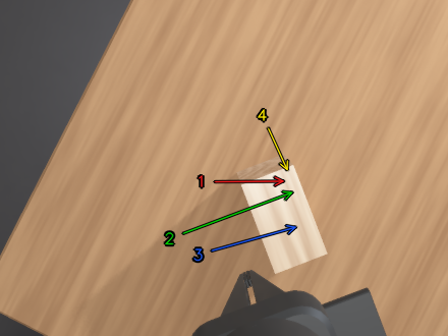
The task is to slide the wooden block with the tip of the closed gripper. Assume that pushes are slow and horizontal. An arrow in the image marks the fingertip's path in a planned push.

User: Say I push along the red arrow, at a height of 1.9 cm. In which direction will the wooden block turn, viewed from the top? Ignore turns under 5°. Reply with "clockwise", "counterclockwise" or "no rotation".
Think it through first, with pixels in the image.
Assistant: The push goes from (214, 181) to (282, 181).
In the image, it goes mostly right.
The center of mass is at (279, 210).
The push's line passes above the center of mass.
Pushing right, above the center of mass, turns it clockwise.
Answer: clockwise
